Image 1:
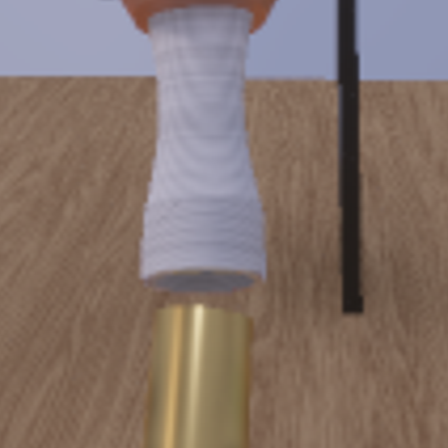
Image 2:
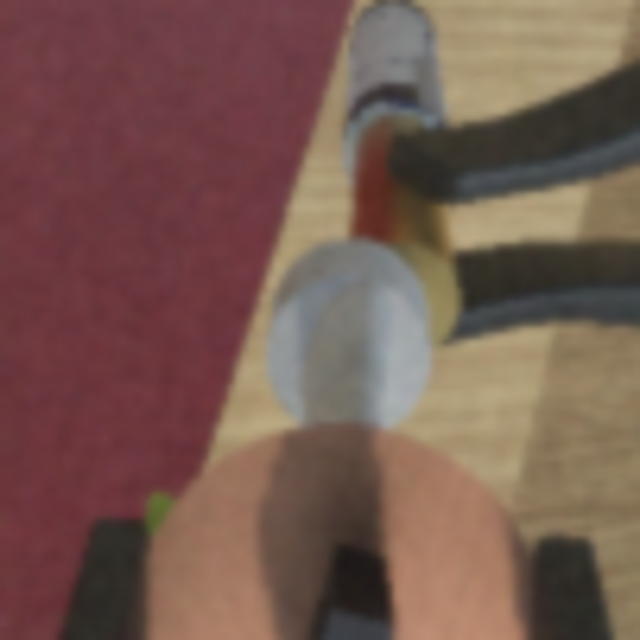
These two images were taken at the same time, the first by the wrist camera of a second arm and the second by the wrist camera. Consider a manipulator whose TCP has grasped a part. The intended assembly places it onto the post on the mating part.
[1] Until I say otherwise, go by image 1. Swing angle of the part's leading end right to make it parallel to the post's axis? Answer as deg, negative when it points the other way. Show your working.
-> Leading end at [204, 282]
30 mm back along its center line: [200, 78]
If it were straight, that would be at [217, 79]
The difference has a component of 16.6 px left
At about 6.38 px/mm, that's 16.6 / 6.38 = 2.6 mm
Its rear end leans asin(2.6 / 30) = 5° that way, so its leading end points right
So: -5
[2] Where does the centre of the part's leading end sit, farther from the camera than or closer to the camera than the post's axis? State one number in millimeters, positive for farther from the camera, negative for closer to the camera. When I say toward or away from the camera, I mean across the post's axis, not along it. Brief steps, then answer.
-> Image 1: leading end at [204, 282], post at [203, 317]
Image 2: leading end at [349, 314], post at [402, 300]
Let g be the gap along the axis, d the offset away from image 1's camera, and s the offset to the right in image 1
s ≈ -0.2 mm
In image 1 it looks 4.5 mm out along the axis: 0.98 g - 0.18 d = 4.5
In image 2 it looks -6.0 mm across the axis (right is positive): -0.99 d + 0.16 s = -6.0
Solving: g = 5.7 mm, d = 6.0 mm
So: 6.0
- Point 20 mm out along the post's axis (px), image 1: [213, 166]
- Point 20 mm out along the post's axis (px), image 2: [405, 378]
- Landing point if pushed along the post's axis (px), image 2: [350, 294]
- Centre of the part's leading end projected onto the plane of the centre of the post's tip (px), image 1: [201, 326]
